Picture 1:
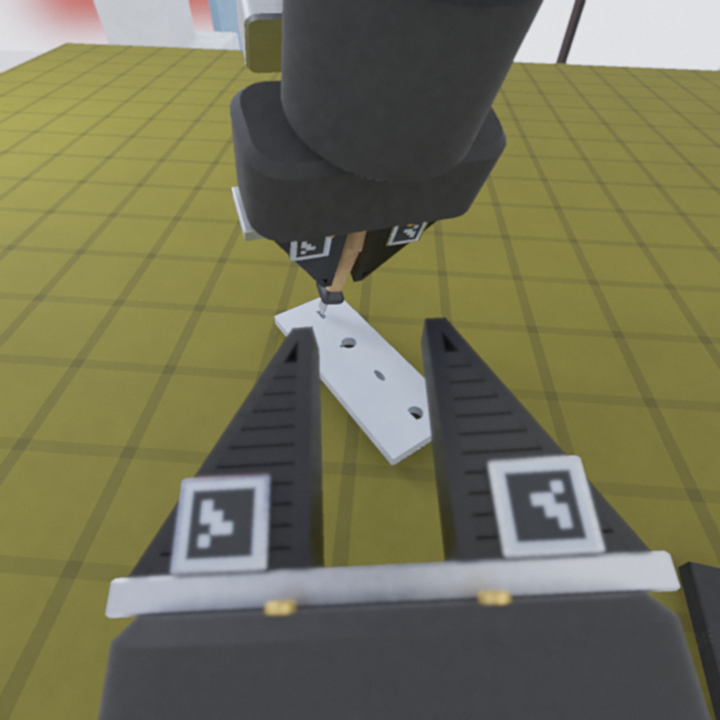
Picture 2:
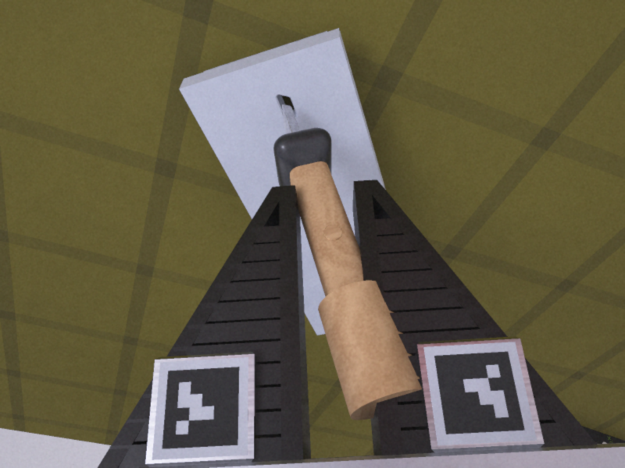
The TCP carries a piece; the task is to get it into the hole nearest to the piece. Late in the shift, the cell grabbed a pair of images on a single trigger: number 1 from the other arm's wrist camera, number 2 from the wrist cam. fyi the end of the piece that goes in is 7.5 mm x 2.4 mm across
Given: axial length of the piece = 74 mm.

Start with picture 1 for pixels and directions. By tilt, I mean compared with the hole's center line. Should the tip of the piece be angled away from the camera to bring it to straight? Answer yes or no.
no
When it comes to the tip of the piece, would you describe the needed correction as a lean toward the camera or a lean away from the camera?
Toward
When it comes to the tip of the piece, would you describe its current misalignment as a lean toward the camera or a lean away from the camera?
Away
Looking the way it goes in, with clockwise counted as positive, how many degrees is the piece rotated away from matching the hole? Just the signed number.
+15
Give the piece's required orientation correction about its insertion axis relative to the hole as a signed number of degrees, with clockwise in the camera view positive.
-15°
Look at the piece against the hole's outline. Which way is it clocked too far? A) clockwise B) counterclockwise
A
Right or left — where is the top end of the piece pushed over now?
It is pushed over to the right.
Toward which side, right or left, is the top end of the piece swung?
right
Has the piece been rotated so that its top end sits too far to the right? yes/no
yes
